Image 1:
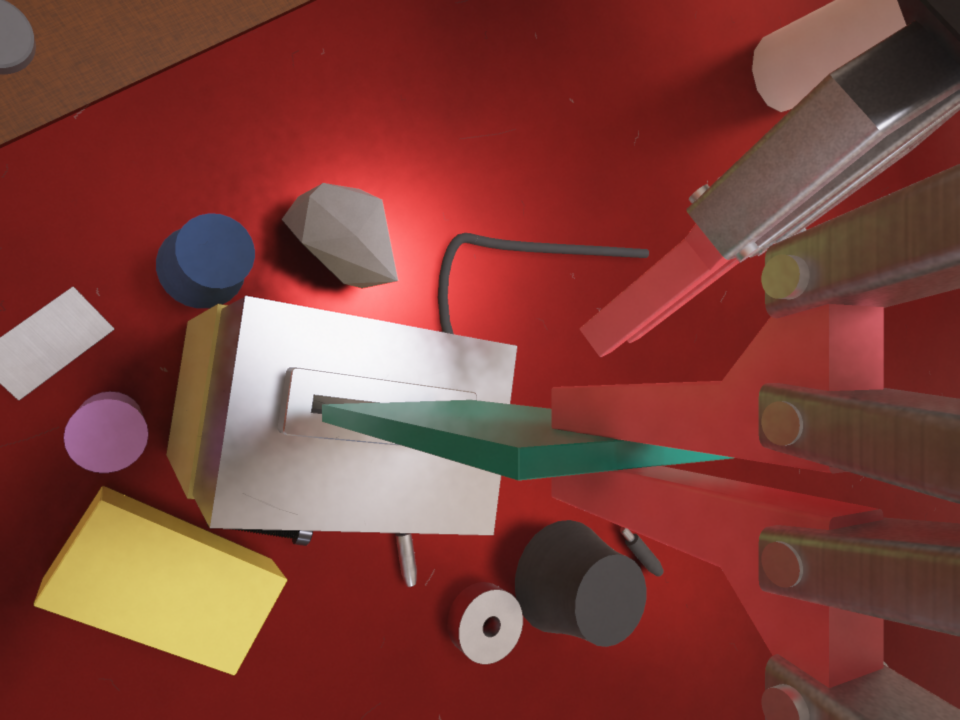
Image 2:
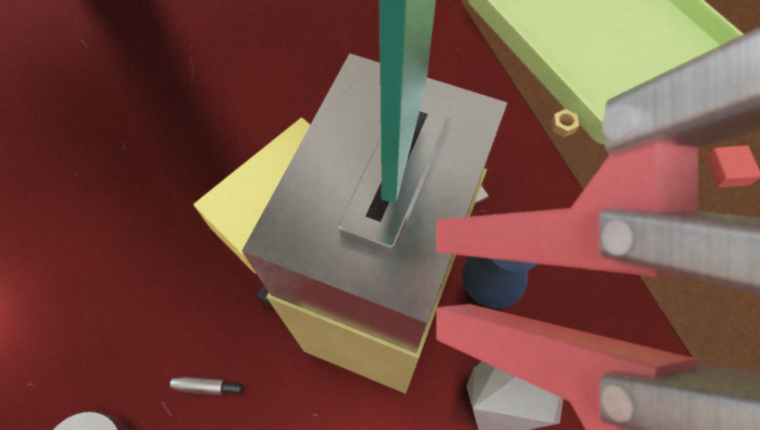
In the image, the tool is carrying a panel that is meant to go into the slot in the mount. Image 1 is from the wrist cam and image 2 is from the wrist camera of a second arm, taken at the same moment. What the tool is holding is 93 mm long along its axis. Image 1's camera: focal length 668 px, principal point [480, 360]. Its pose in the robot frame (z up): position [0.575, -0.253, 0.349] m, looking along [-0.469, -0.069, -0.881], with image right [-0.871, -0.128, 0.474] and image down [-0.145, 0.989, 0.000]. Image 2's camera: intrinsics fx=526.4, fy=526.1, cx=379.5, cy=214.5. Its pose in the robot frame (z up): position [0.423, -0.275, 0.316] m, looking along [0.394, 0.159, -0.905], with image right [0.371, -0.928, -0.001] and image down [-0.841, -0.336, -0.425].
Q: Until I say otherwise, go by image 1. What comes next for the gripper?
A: Roll the panel 8° clockwise, as seen from its rear end. Move the panel 1.3 mm down in the image and 1.2 mm away from the camera. Then push it straight in.
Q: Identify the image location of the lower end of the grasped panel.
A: [400, 409]
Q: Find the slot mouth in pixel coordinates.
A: [387, 412]
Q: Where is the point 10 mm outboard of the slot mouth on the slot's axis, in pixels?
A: [400, 414]
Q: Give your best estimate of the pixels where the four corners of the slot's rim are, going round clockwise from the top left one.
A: [313, 394], [456, 411], [453, 428], [310, 412]
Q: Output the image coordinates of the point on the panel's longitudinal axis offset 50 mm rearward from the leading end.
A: [494, 426]
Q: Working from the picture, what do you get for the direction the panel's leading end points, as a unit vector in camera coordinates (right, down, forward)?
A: [-0.49, 0.00, 0.87]
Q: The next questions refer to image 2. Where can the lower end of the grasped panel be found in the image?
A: [404, 139]
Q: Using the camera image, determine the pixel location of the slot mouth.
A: [398, 162]
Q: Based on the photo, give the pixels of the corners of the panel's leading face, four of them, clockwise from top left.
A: [412, 83], [425, 85], [396, 203], [381, 200]
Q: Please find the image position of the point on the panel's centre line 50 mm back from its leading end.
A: [413, 14]
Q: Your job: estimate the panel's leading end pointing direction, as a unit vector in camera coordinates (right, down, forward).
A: [0.01, 0.41, 0.91]
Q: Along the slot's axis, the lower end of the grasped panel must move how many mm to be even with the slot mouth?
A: 12.6 mm
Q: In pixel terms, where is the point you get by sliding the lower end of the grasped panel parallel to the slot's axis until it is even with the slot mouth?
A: [403, 161]
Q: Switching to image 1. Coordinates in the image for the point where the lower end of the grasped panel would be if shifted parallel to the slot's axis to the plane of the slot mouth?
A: [384, 407]
